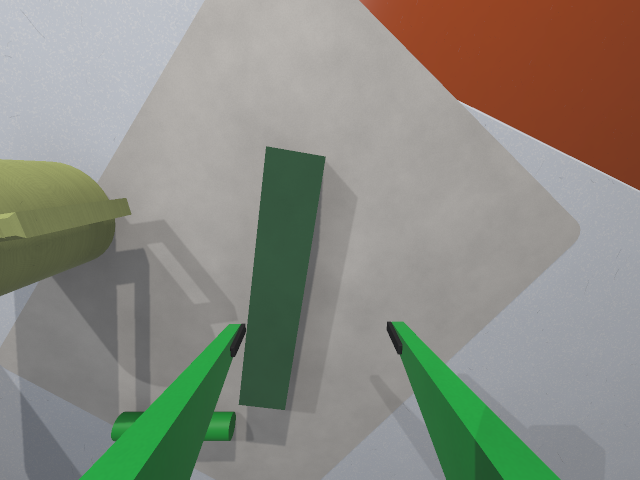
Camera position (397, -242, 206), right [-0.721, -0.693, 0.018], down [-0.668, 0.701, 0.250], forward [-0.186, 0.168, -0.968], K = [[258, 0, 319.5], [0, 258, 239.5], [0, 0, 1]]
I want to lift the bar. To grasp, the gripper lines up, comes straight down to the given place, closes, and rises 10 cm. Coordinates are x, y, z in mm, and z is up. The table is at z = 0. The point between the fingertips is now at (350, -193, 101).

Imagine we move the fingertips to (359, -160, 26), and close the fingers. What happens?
It's held firmly, and lifts cleanly.

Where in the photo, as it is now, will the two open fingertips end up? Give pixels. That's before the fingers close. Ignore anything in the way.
(235, 290) and (320, 289)

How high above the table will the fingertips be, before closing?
26 mm

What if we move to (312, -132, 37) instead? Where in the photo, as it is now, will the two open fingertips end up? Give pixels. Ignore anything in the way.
(254, 360) and (338, 358)

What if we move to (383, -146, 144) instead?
(26, 444) and (238, 439)

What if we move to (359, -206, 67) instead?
(265, 268) and (377, 266)

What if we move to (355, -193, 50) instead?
(260, 276) and (359, 275)

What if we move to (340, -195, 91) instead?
(269, 325) and (397, 324)

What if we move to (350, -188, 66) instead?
(256, 298) and (364, 297)

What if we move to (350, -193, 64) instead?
(262, 290) and (369, 289)

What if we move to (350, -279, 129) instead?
(410, 193) and (624, 192)
